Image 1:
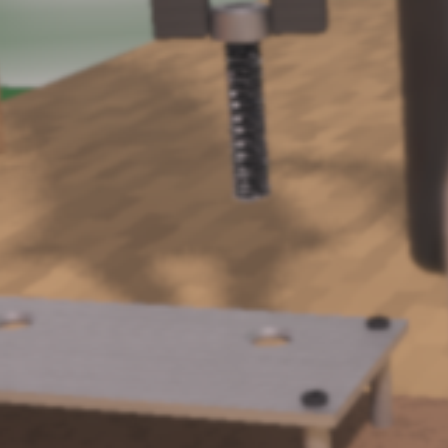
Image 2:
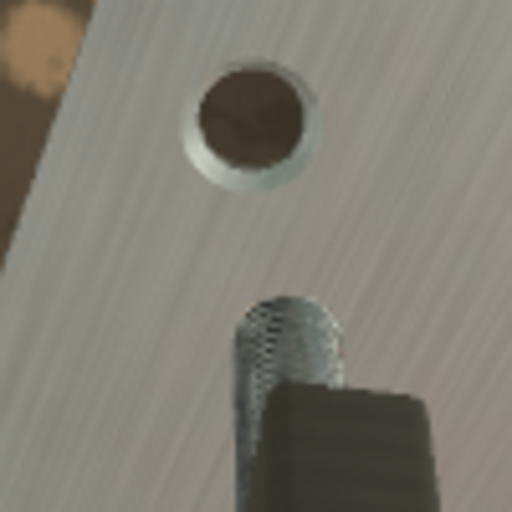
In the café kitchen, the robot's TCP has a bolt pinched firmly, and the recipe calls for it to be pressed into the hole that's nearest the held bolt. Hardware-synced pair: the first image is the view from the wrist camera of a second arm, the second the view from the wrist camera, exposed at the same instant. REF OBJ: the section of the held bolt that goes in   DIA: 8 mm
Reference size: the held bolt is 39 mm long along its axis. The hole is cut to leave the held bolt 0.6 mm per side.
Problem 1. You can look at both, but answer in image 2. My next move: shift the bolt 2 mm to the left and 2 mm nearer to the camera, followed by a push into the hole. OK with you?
Yes. It's already straight, so go ahead.
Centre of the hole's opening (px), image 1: (270, 336)
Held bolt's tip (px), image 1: (252, 196)
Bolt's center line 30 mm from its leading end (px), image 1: (242, 50)
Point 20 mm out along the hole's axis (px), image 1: (264, 246)
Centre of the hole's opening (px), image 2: (251, 127)
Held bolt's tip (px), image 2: (287, 340)
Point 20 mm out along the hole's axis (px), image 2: (255, 240)
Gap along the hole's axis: 31 mm
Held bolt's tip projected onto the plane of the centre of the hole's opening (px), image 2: (277, 148)
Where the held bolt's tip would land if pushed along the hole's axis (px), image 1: (262, 340)
